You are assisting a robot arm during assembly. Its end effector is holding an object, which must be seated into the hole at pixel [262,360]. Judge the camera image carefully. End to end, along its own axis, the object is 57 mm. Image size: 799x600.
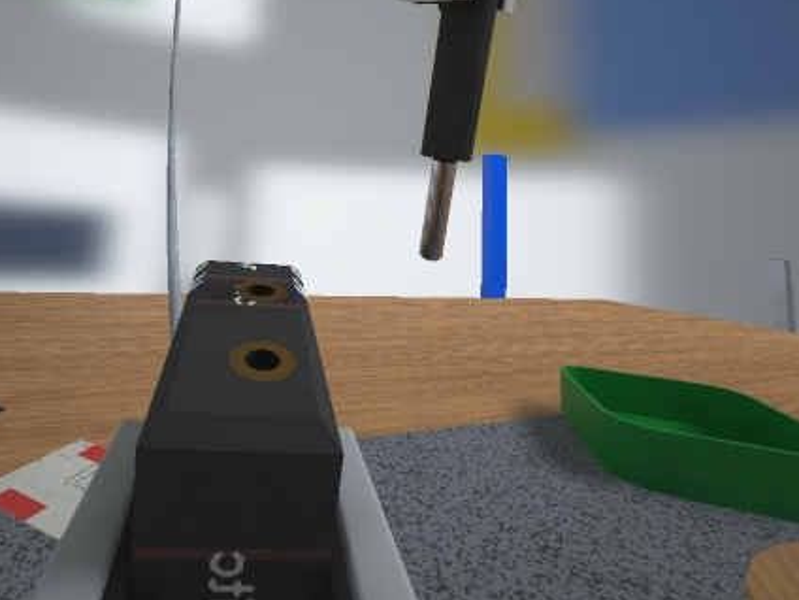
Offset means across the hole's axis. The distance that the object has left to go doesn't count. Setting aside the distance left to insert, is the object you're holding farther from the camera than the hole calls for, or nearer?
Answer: Farther

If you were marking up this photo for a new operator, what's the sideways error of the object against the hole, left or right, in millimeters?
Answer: Right, 22 mm
